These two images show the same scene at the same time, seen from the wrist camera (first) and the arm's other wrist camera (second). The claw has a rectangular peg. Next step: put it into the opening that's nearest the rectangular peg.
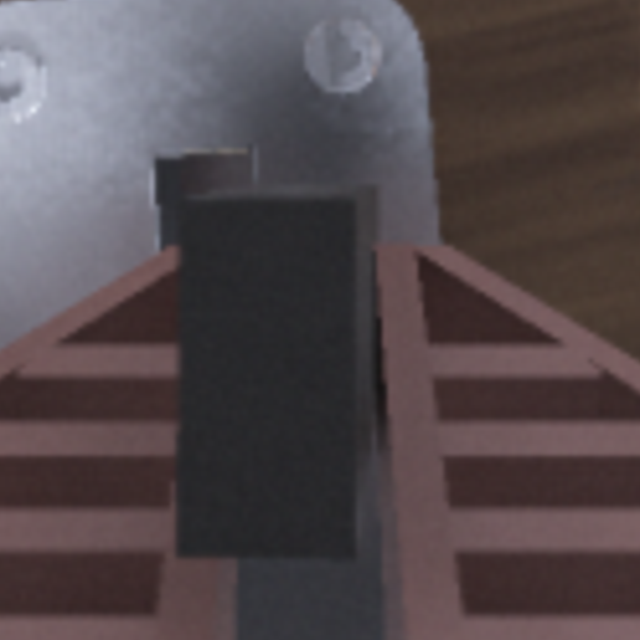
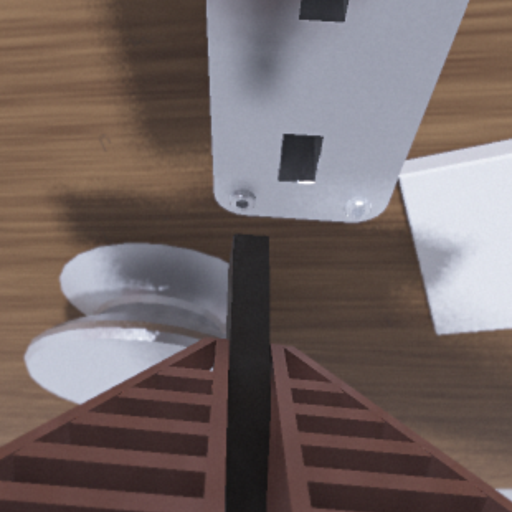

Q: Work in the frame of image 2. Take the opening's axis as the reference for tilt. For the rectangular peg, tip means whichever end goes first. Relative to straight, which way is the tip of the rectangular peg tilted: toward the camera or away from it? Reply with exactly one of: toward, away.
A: toward
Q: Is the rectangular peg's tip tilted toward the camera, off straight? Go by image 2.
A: Yes.
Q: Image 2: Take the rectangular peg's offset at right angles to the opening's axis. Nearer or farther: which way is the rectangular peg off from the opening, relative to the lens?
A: Nearer
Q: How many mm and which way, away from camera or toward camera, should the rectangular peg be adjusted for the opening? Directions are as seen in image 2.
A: 1 mm away from the camera.
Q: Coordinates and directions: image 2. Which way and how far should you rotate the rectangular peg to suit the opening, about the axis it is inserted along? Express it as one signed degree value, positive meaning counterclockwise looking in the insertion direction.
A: +4.7°
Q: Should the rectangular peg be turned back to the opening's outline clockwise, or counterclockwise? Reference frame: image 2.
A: counterclockwise
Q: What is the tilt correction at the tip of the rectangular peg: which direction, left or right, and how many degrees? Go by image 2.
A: Right, 2.9°
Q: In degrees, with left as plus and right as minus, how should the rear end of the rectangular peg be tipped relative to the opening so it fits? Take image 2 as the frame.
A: +2.9°
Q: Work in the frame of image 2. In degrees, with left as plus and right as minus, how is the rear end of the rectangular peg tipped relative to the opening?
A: -2.9°
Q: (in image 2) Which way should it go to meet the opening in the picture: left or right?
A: Right
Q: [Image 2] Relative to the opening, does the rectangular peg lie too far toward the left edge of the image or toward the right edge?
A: It lies too far toward the left edge.
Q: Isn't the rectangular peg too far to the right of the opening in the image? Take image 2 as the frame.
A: No
